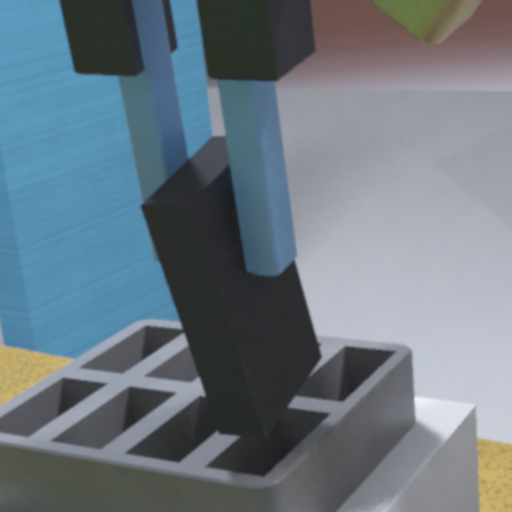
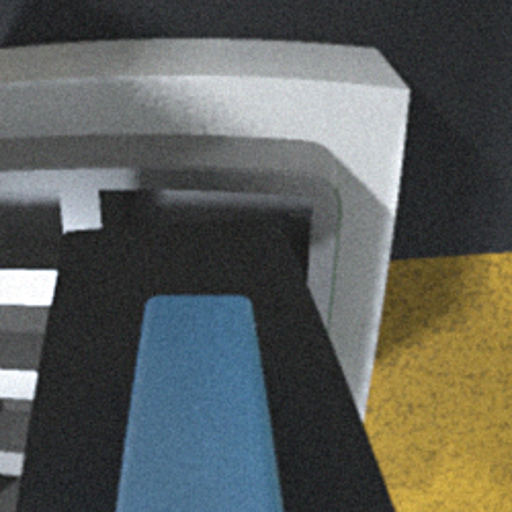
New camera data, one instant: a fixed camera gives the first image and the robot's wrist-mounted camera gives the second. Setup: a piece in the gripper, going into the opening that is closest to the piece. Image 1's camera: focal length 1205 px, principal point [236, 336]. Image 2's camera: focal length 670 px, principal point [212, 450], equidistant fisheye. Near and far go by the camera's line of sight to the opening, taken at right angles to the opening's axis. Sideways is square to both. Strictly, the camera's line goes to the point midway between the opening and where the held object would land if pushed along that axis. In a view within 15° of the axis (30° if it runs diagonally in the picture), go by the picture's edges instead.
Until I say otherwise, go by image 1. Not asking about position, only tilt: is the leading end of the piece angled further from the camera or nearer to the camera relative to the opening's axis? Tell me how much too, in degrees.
Further, 10 degrees
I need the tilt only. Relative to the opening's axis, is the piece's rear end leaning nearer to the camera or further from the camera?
Nearer
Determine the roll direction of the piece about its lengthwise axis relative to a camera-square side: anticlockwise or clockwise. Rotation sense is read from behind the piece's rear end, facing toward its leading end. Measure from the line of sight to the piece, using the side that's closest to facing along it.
Clockwise
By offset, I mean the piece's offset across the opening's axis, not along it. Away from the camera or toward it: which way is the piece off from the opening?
away
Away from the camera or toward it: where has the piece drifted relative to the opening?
Away from it
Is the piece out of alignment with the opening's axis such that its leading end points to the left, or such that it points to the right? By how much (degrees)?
Right, 10 degrees
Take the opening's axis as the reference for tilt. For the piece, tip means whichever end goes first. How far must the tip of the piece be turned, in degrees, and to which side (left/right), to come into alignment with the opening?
10 degrees, left
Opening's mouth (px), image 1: [270, 439]
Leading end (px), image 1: [272, 395]
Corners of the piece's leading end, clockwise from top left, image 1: [277, 355], [322, 358], [266, 439], [219, 435]
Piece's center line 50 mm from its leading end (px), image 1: [233, 269]
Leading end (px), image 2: [174, 258]
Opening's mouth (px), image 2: [204, 235]
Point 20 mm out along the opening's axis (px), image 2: [189, 270]
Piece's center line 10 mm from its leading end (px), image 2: [176, 281]
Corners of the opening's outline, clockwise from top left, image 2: [98, 188], [314, 197], [307, 284], [105, 272]
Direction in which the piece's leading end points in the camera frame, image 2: [-0.09, -0.69, 0.72]
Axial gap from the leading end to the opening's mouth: 14.3 mm
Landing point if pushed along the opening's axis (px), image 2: [185, 234]
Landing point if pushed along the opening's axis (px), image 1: [276, 433]
